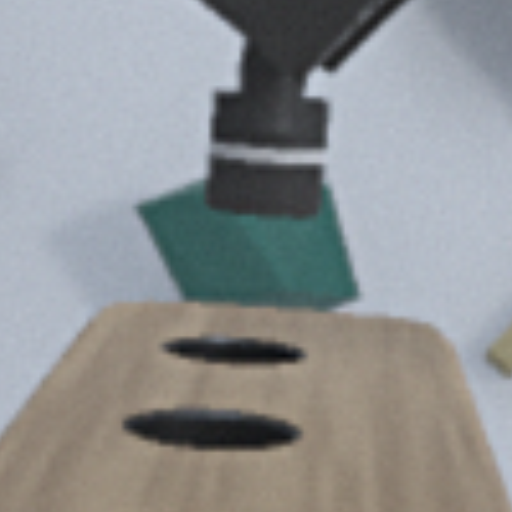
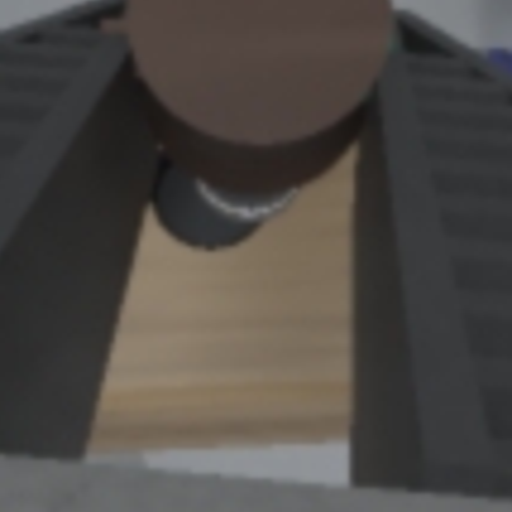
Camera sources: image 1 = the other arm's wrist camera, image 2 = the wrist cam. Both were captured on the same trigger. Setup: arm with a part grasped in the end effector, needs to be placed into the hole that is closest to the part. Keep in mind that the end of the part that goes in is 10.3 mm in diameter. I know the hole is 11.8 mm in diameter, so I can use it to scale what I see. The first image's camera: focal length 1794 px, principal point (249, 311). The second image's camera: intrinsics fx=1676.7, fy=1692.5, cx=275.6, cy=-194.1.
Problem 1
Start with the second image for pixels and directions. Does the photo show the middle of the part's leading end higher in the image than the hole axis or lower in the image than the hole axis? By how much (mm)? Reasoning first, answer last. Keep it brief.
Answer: Tip at (248, 168), hole at (211, 184)
Gap along the axis ≈ 11.8 mm
Pushed straight in, it lands at (249, 198)
Its miss has a component of 13.8 px down in the image
Scale that way ≈ 10.09 px/mm
Offset = 13.8 / 10.09 = 1.4 mm
=> 1.4 mm lower
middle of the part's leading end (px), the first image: (261, 211)
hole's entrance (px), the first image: (234, 350)
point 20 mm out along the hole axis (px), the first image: (247, 120)
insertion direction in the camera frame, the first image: [-0.06, 0.98, 0.17]
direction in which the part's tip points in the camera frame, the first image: [-0.09, 0.99, 0.15]
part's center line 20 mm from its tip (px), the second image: (252, 112)
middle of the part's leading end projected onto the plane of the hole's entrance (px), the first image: (253, 343)
